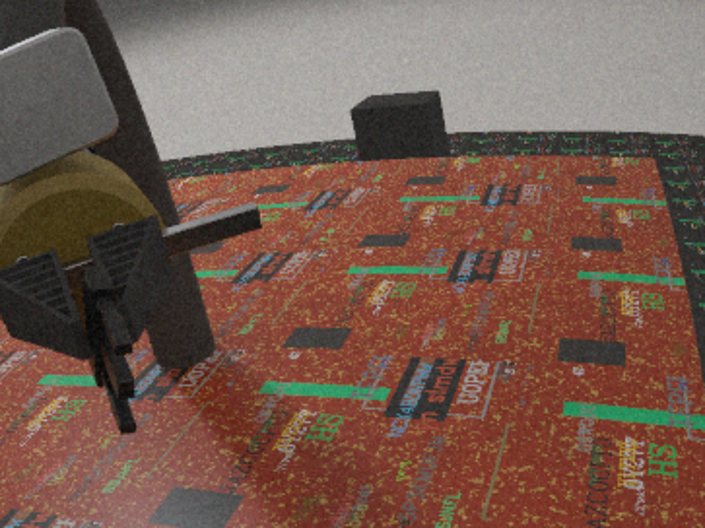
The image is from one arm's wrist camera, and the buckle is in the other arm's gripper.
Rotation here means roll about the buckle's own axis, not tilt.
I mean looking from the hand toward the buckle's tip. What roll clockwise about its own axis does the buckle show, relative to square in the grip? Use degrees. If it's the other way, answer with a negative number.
-14

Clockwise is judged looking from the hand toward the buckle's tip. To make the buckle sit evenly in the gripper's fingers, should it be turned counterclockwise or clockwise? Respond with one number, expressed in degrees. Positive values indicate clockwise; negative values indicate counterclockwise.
14

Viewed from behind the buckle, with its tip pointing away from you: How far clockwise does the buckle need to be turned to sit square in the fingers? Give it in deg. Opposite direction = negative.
14

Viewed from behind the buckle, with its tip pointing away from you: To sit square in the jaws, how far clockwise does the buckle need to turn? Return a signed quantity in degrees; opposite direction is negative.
14
